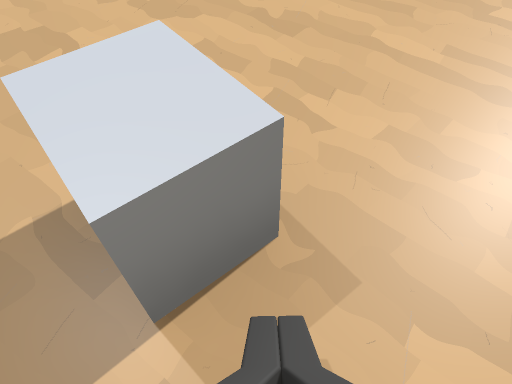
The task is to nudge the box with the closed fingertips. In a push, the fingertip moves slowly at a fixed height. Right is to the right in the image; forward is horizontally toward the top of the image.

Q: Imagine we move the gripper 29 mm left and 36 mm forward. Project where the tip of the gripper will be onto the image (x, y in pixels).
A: (194, 235)

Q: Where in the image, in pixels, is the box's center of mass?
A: (156, 166)

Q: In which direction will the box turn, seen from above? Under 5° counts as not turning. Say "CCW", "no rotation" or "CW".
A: no rotation

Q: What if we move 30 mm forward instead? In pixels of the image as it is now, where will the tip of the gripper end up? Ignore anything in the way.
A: (274, 249)

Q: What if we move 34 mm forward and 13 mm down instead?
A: (273, 256)

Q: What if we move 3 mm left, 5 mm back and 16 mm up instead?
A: (268, 335)
